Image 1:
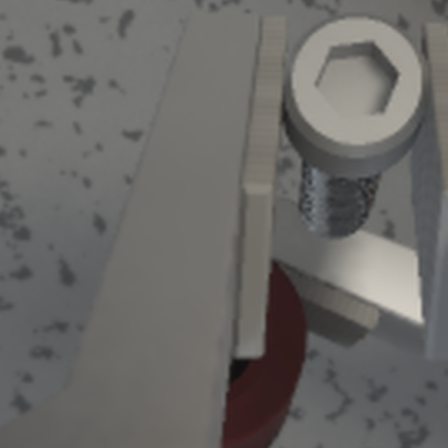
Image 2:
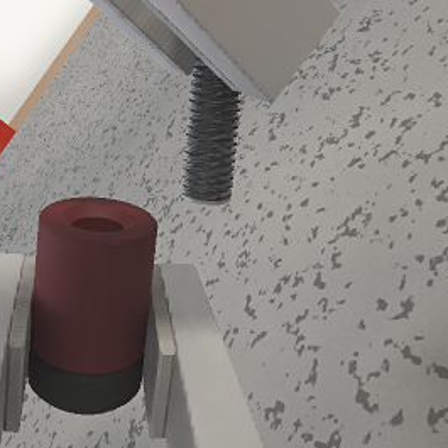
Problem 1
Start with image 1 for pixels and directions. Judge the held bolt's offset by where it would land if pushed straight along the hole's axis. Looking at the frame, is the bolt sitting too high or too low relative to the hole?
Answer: Too high

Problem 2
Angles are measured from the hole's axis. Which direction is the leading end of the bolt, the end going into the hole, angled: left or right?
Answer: right

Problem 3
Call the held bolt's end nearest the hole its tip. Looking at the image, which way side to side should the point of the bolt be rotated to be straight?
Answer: Left

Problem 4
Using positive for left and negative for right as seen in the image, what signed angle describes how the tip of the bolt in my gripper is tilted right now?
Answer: -2°

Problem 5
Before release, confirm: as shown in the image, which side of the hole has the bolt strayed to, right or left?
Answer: Right

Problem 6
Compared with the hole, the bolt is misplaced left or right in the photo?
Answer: Right
